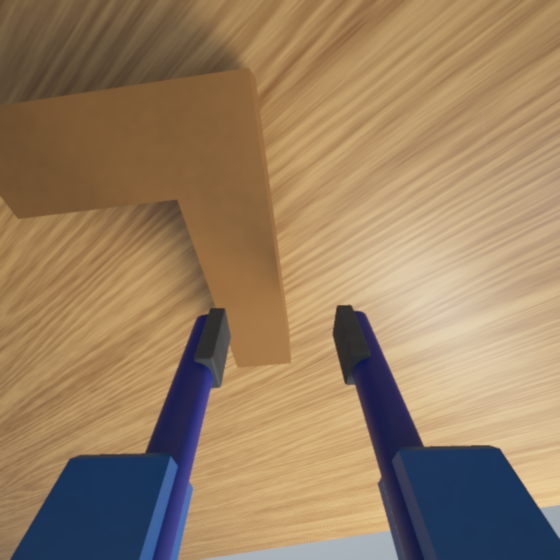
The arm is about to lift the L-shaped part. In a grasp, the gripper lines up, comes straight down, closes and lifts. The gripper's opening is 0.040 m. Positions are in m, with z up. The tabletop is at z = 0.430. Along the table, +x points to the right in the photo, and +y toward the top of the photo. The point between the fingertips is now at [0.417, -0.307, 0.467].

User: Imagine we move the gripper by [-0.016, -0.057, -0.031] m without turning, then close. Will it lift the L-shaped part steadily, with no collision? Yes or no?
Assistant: No
